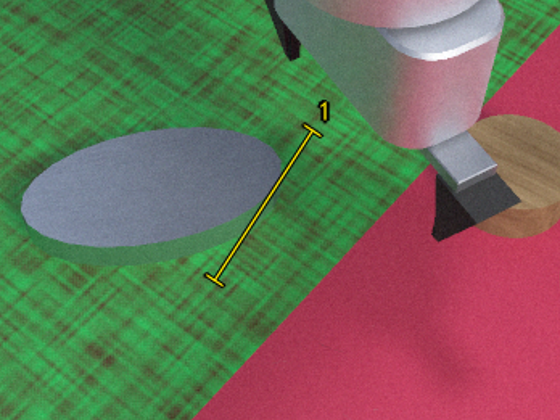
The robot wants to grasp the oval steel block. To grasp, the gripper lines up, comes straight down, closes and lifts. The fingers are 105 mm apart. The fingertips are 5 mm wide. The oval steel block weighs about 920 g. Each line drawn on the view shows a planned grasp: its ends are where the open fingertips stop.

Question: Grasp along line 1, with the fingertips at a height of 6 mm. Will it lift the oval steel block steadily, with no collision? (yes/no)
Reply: no
